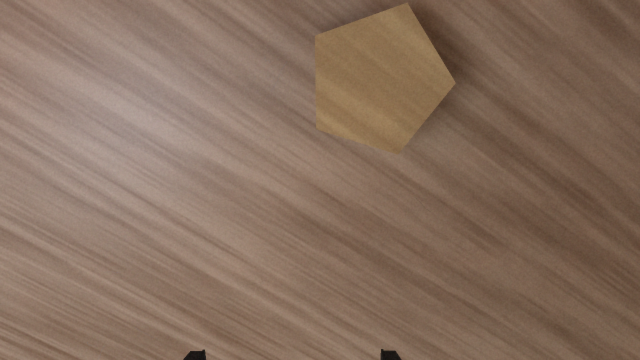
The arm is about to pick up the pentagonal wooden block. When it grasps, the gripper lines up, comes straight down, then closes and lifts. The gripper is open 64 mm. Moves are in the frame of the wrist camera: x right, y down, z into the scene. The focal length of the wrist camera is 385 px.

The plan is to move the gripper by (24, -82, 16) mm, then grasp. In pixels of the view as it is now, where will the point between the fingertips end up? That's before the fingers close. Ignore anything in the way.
(354, 140)

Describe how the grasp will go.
It slips out as the fingers close.

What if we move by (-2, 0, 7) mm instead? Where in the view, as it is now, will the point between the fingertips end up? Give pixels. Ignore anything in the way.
(289, 349)
